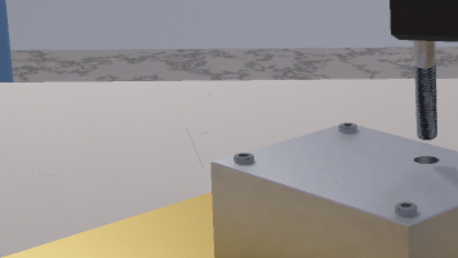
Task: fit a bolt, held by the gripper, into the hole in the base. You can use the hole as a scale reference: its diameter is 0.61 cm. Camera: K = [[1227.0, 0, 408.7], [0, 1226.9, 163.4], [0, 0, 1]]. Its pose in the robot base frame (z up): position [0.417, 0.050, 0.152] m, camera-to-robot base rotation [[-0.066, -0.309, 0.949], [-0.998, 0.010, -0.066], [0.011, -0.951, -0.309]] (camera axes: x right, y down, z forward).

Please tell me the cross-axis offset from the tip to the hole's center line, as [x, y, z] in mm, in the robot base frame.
[-0.3, 0.1, 0.0]

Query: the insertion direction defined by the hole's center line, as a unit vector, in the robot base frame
[0.00, 0.00, -1.00]

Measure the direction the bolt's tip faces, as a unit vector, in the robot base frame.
[0.36, -0.07, -0.93]

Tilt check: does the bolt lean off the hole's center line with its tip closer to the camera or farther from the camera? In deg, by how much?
21° farther

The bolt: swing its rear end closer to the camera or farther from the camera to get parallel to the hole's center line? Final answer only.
farther

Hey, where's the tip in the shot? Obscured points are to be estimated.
(427,134)

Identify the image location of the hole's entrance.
(426,160)

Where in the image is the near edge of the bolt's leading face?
(427,141)

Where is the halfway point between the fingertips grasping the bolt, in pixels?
(433,29)

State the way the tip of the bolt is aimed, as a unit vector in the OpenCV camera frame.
[0.03, 0.77, 0.63]

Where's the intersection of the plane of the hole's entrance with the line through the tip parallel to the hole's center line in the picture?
(426,159)

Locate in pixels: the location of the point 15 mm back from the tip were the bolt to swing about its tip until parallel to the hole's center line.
(428,72)
